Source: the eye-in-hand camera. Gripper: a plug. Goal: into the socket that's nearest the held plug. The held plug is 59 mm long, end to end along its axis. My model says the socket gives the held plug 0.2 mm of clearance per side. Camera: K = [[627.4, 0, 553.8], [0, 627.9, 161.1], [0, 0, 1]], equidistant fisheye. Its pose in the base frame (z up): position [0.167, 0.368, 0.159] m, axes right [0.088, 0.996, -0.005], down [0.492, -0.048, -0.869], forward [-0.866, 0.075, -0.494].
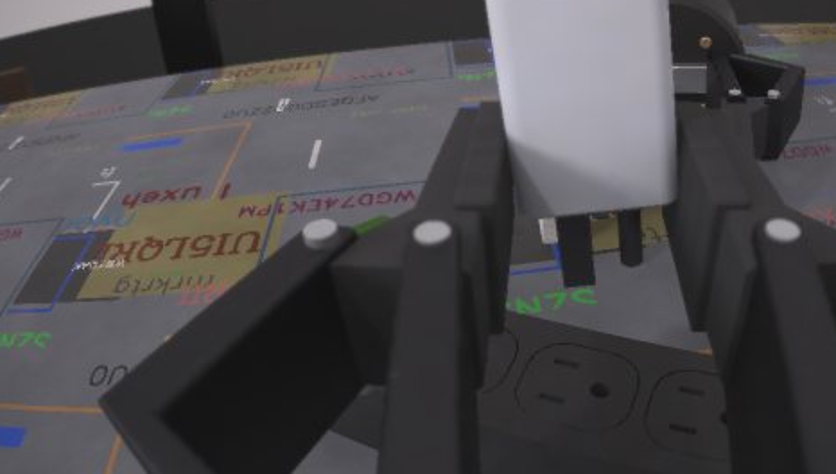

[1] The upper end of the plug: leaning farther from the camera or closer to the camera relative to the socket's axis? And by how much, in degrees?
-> 5° farther
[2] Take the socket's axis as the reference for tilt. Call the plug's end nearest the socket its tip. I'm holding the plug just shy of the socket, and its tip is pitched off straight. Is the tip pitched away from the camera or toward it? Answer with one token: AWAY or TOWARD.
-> TOWARD
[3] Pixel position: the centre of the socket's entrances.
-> (578, 385)
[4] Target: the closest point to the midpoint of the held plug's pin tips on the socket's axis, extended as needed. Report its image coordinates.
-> (582, 250)
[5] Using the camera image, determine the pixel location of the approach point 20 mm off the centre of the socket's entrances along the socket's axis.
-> (580, 331)
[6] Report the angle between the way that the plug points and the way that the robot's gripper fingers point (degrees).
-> 95
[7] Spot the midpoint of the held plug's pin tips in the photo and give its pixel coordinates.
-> (603, 265)
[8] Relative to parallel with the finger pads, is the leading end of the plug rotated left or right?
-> Right
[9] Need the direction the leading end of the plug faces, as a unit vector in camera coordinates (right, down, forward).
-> [0.12, 0.91, 0.40]
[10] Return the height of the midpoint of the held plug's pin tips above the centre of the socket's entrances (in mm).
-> 44.2
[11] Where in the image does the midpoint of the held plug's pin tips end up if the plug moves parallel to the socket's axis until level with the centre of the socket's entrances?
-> (595, 399)
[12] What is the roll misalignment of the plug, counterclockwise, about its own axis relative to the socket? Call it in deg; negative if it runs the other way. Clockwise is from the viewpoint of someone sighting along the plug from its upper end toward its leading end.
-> 19
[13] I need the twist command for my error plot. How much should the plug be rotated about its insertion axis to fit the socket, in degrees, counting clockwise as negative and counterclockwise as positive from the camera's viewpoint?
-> -19°
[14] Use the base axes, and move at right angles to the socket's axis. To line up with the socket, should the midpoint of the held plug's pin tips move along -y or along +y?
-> -y
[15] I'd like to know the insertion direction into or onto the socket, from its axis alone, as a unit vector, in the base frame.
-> [0.00, 0.00, -1.00]
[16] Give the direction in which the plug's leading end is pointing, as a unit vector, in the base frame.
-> [0.11, 0.10, -0.99]
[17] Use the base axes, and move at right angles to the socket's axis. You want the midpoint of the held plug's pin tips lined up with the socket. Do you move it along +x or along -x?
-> -x
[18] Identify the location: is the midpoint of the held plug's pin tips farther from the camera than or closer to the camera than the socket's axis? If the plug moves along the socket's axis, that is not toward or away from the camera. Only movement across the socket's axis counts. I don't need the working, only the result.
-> Closer
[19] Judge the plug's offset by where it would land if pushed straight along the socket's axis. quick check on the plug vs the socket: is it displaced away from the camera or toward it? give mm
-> toward the camera, 4.7 mm
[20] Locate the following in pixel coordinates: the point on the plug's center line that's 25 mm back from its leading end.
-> (593, 154)
